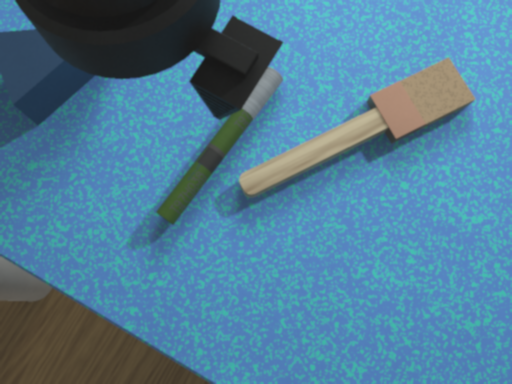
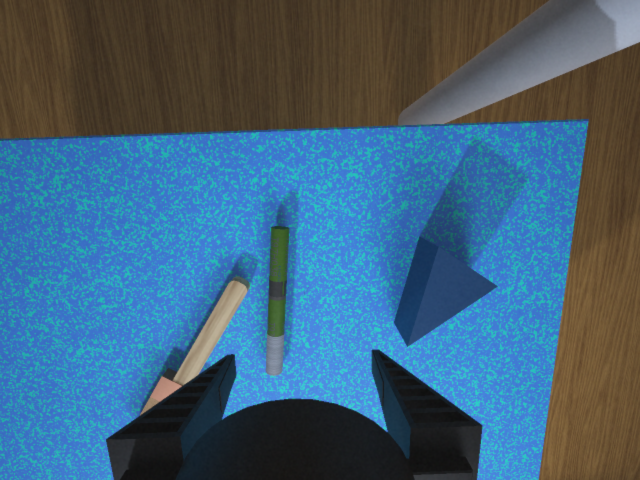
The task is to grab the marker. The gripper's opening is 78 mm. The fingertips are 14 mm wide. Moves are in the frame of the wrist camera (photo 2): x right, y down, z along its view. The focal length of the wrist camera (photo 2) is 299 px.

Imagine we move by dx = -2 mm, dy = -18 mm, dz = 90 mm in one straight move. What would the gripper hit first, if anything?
Nothing

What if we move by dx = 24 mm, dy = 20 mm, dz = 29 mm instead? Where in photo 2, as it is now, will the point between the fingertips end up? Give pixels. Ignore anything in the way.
(341, 374)

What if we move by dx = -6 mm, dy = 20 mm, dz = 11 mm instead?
(294, 387)
